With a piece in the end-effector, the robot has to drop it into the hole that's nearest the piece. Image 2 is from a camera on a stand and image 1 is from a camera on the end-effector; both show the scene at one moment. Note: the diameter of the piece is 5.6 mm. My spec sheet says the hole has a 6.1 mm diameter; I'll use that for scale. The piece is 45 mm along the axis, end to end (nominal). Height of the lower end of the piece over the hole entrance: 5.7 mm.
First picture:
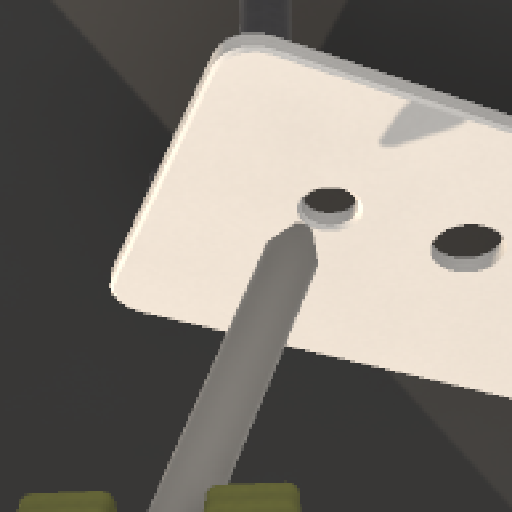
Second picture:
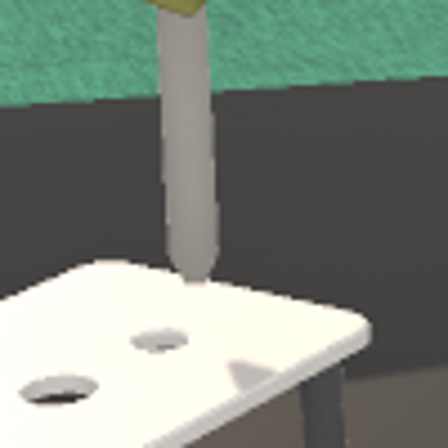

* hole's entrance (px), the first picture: [330, 209]
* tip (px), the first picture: [302, 229]
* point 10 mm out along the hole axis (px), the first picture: [331, 284]
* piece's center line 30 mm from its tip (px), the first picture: [192, 486]
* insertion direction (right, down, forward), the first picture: [-0.06, -0.84, 0.54]
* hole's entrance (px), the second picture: [161, 339]
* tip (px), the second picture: [195, 284]
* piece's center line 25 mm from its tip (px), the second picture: [183, 59]
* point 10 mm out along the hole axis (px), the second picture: [153, 255]
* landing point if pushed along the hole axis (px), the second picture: [199, 331]
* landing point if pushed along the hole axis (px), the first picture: [302, 186]

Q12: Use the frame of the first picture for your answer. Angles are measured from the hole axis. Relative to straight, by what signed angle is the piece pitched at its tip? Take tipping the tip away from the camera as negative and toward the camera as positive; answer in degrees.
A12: +5°

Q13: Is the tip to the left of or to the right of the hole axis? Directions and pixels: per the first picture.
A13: left

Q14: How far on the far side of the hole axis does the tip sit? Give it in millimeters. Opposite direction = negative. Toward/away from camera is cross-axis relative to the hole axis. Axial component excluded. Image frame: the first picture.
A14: -3.6

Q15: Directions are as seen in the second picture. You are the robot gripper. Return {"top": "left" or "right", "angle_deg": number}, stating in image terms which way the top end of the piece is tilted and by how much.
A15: {"top": "right", "angle_deg": 2}

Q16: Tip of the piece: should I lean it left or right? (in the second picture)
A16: Right.
